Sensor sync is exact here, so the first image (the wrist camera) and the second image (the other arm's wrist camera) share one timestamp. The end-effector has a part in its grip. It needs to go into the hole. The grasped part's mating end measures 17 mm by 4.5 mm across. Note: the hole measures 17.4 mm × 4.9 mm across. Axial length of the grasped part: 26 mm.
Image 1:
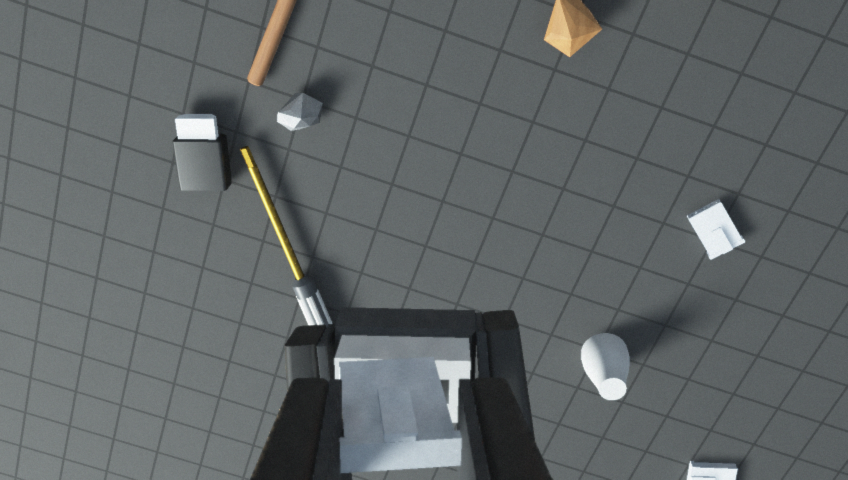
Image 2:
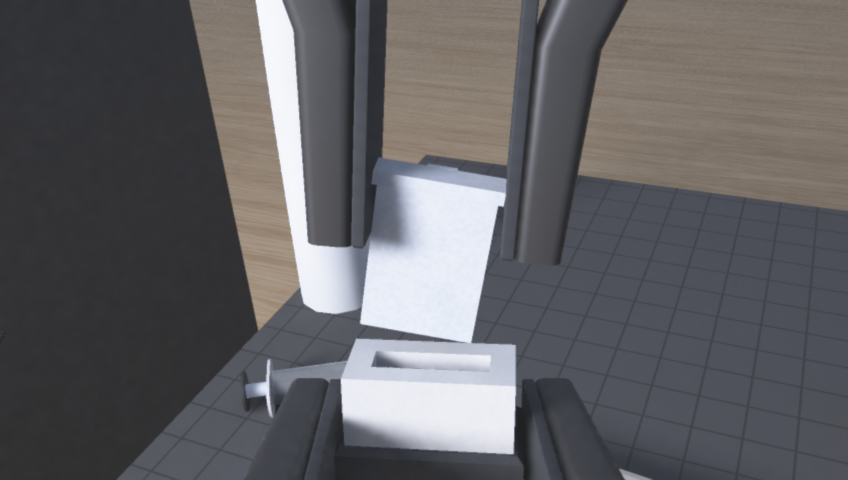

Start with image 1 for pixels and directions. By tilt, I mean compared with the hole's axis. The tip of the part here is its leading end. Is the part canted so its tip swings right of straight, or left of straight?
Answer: Left
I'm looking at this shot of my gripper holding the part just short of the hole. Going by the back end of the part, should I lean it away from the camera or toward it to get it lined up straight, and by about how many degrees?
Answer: Toward the camera, 5°
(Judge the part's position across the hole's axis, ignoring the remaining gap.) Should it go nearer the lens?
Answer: No
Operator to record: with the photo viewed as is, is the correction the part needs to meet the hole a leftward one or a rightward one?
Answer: Rightward
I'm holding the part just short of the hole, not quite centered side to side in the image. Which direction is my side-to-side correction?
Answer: Rightward.
